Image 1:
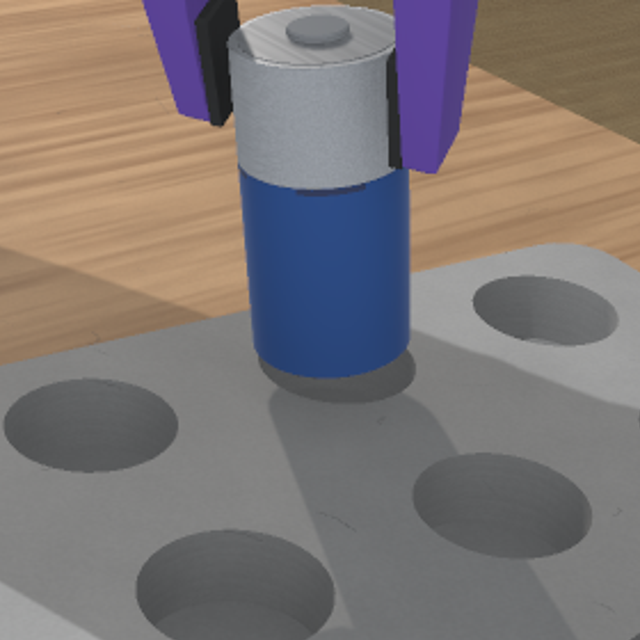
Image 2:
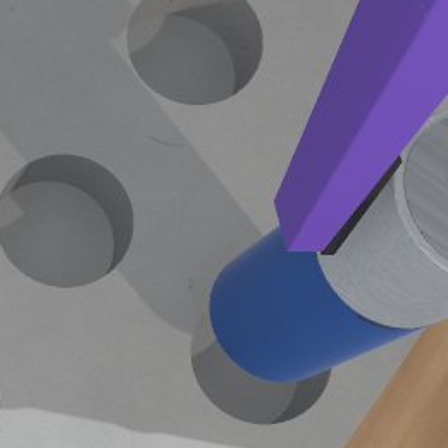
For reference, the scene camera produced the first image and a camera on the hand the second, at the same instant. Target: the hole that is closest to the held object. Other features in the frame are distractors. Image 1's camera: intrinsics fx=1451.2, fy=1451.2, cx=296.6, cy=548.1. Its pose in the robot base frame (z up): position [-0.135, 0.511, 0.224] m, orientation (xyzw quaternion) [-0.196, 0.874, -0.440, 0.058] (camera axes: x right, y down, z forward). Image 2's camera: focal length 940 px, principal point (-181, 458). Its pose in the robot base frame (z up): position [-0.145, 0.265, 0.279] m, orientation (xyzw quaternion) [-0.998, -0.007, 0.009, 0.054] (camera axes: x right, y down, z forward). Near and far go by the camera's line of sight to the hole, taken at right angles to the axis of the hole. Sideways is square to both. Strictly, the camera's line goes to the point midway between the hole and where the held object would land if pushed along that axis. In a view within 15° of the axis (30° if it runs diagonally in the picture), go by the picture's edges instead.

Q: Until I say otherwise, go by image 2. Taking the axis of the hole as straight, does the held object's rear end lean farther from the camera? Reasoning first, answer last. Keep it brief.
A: Tip at (275, 315)
30 mm back along its center line: (385, 252)
If it were straight, that would be at (366, 264)
The difference has a component of 24.1 px farther from the camera
At about 6.34 px/mm, that's 24.1 / 6.34 = 3.8 mm
Its rear end leans asin(3.8 / 30) = 7° that way, so its tip points closer to the camera
Final answer: Yes
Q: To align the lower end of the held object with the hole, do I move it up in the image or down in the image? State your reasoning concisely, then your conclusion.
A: Tip at (275, 315), hole at (261, 354)
Gap along the axis ≈ 7.6 mm
Pushed straight in, it lands at (257, 325)
Its miss has a component of 28.3 px up in the image
Scale that way ≈ 5.2 px/mm
Offset = 28.3 / 5.2 = 5.4 mm
Final answer: Down
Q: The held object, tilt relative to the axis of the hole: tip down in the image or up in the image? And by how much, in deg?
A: 1 degree down
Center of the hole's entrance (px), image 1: (337, 361)
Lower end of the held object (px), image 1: (331, 338)
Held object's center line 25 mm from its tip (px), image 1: (325, 196)
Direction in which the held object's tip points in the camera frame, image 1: [0.05, 0.78, 0.62]
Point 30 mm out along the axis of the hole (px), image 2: (345, 314)
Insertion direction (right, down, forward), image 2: [0.02, 0.11, 0.99]
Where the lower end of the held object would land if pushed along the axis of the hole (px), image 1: (327, 378)
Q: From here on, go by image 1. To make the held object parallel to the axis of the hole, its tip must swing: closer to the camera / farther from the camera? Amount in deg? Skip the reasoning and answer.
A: 2 degrees closer
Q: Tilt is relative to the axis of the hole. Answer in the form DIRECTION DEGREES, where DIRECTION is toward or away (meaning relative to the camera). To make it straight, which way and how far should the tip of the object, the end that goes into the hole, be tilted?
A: toward 2
